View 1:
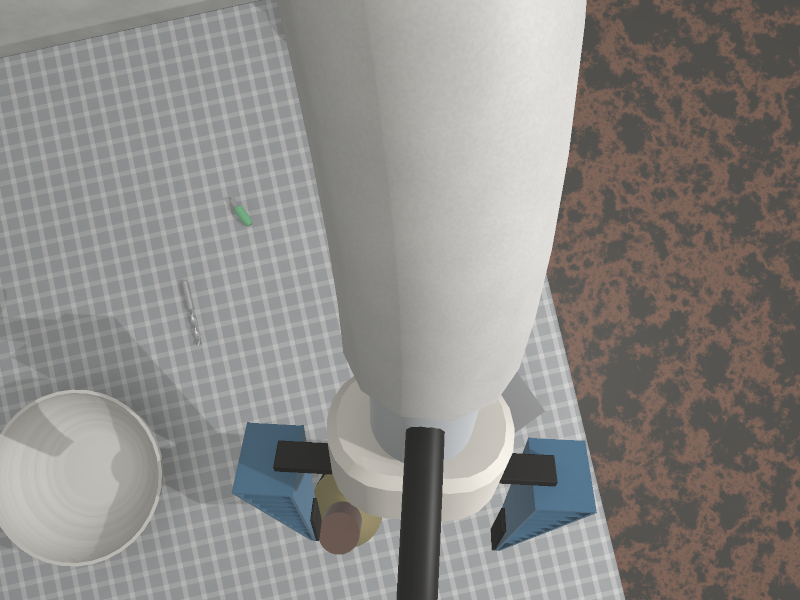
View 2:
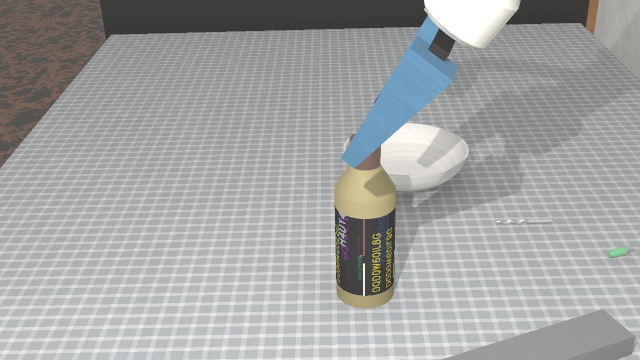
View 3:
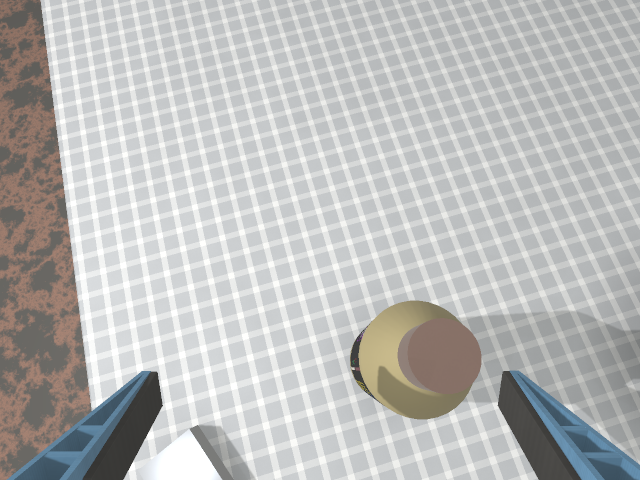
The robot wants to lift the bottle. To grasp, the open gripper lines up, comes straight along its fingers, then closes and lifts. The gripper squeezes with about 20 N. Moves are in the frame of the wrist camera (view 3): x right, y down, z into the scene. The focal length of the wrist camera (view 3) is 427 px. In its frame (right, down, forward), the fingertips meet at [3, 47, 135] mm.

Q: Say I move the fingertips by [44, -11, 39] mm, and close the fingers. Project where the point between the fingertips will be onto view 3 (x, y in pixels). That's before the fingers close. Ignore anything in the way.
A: [435, 327]

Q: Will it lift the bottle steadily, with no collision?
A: Yes
